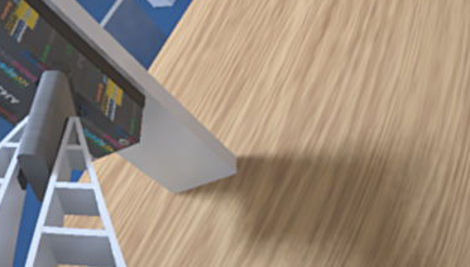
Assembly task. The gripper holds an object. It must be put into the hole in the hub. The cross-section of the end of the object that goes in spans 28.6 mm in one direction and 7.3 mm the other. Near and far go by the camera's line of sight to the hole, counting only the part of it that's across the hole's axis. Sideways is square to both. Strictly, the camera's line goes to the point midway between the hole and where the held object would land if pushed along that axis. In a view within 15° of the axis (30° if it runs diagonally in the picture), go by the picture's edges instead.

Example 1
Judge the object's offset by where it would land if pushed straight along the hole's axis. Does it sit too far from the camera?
No.

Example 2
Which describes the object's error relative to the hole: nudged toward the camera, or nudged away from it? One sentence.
It's nudged toward the camera.

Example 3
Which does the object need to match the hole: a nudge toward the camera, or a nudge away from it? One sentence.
It needs a nudge away from the camera.

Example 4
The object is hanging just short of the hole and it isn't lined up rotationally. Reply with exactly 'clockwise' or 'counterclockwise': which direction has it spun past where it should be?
clockwise
